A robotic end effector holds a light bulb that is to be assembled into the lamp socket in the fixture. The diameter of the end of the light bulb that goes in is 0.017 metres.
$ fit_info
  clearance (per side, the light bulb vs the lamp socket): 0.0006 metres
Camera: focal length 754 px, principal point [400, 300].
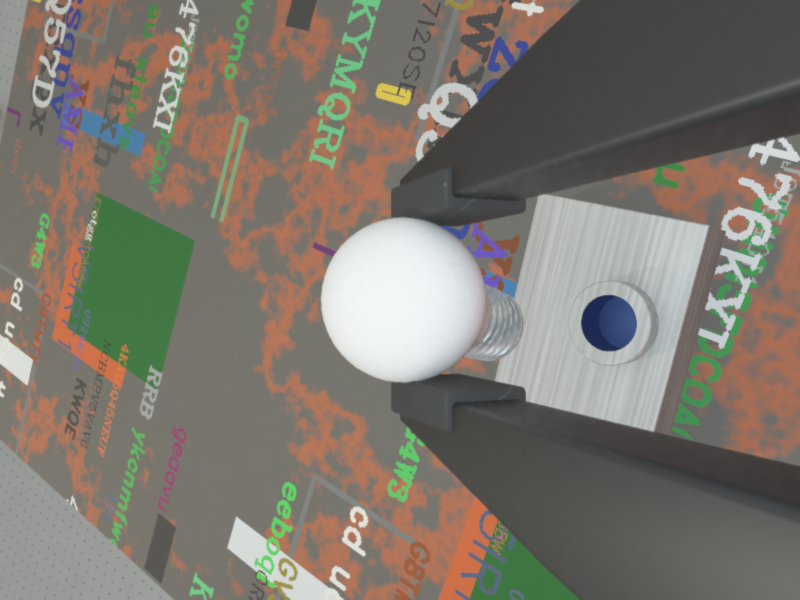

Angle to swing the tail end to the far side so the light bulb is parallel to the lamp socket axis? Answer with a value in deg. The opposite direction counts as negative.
0
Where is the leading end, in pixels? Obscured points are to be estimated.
[492, 325]
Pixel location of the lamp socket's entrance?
[608, 323]
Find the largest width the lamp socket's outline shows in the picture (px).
57
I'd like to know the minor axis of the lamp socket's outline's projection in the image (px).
55
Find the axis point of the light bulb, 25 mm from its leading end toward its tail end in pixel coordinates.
[435, 309]
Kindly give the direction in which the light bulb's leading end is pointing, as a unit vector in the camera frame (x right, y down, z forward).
[0.57, 0.16, 0.81]
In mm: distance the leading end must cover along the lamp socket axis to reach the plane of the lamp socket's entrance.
80.2 mm
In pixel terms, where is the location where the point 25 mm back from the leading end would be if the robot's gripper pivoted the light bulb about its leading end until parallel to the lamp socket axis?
[435, 329]
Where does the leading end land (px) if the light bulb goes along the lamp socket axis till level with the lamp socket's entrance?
[608, 318]
